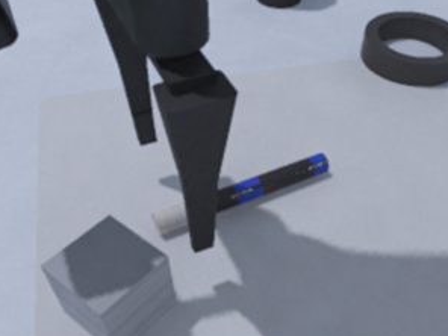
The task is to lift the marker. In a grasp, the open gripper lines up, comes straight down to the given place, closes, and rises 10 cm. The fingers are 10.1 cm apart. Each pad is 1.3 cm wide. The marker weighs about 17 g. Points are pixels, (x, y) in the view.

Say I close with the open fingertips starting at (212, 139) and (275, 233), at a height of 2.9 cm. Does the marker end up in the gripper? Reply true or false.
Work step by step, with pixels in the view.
Way in: clear.
Between the pads: nothing. They close 1.2 cm short of it.
Answer: false
